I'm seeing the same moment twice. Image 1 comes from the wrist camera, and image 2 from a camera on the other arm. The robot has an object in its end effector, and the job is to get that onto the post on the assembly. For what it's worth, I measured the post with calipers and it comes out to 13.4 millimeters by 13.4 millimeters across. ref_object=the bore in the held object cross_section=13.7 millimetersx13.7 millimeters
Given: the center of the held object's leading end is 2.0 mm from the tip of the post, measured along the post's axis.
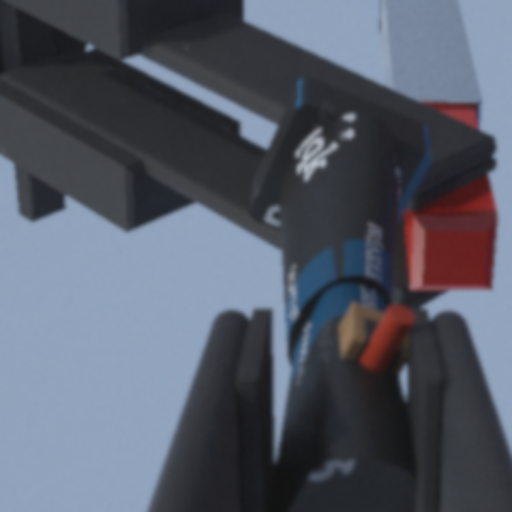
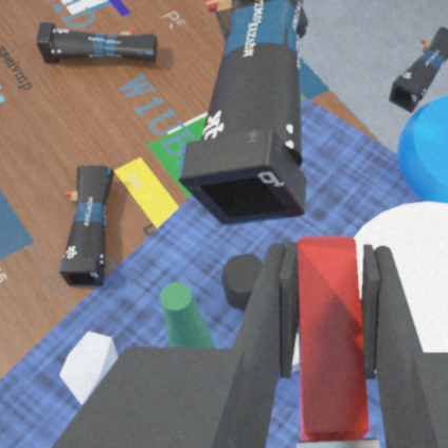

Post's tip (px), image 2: (324, 245)
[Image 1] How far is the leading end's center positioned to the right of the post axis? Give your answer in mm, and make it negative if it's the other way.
-16.4
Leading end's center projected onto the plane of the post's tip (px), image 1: (339, 151)
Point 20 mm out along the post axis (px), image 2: (321, 174)
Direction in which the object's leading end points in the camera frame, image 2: [-0.04, 0.92, -0.39]
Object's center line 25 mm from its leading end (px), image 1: (339, 250)
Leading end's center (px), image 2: (243, 198)
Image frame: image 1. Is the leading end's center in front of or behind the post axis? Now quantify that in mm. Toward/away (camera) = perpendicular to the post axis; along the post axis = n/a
20.1 mm in front
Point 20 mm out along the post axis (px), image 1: (464, 324)
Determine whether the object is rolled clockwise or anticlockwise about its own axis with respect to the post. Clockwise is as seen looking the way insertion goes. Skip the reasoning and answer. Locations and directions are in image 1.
Clockwise
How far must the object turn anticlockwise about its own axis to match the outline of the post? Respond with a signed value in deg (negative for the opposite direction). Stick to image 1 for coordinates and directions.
23
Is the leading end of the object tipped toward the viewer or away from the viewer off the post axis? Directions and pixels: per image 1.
Toward
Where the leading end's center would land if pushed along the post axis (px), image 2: (243, 207)
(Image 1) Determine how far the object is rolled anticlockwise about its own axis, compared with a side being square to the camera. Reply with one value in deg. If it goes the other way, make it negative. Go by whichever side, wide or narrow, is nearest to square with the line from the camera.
-24
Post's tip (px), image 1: (454, 258)
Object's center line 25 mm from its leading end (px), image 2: (254, 103)
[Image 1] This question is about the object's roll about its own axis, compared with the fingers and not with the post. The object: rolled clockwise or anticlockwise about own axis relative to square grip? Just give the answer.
Clockwise
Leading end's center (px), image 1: (339, 156)
